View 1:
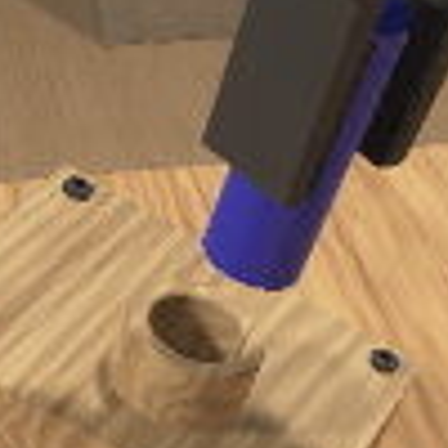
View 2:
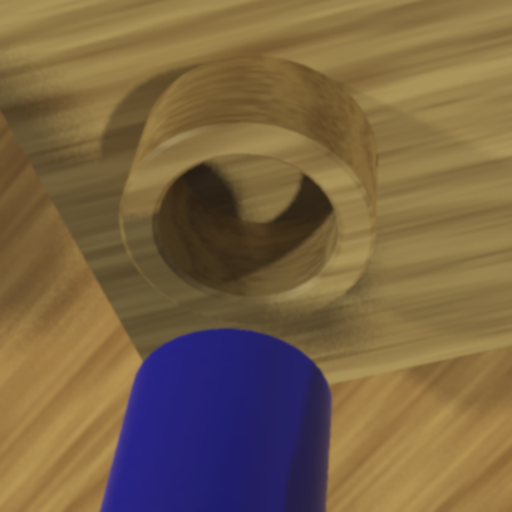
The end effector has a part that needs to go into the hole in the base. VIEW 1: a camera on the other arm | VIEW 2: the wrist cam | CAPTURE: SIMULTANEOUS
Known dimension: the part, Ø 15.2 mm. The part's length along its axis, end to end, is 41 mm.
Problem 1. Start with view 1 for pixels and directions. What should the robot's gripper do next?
Shift the part 3.4 mm left and 1.5 mm away from the camera. Then push it straight in.

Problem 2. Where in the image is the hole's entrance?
(198, 326)

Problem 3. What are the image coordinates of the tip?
(252, 256)

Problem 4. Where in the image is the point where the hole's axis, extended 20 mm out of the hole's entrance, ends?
(241, 220)

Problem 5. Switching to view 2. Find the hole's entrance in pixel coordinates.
(248, 232)

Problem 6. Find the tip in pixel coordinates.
(232, 402)

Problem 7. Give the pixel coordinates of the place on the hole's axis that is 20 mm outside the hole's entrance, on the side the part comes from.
(218, 405)

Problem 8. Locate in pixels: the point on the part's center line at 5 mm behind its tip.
(224, 453)

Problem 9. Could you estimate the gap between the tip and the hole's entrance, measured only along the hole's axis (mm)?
16.2

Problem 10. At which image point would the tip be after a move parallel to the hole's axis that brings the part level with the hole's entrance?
(253, 265)

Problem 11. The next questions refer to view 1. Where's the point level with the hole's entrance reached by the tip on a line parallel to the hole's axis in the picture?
(217, 341)
